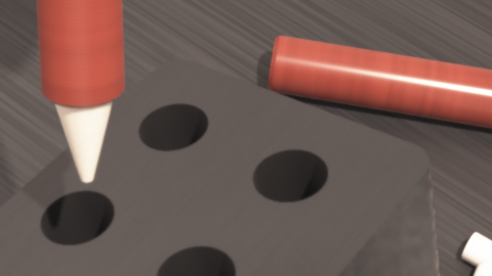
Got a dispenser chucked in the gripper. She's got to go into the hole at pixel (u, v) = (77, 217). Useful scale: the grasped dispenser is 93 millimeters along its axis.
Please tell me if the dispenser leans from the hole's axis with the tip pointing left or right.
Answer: Left

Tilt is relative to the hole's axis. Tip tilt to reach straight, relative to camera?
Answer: 12° away from the camera.

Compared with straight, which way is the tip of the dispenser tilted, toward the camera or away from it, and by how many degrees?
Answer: Toward the camera, 12°

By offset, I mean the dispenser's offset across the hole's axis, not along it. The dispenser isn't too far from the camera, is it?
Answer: No, it isn't.

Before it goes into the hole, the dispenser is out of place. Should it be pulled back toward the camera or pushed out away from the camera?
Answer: Pushed out
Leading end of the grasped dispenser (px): [87, 179]
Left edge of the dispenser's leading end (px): [81, 180]
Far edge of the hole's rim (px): [70, 193]
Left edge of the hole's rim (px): [41, 228]
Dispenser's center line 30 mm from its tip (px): [80, 18]
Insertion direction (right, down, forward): [0.17, 0.81, 0.56]
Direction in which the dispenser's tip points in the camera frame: [0.01, 0.94, 0.35]
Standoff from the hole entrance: 16.7 mm
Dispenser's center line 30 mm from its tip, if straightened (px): [47, 43]
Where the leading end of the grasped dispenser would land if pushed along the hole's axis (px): [106, 246]
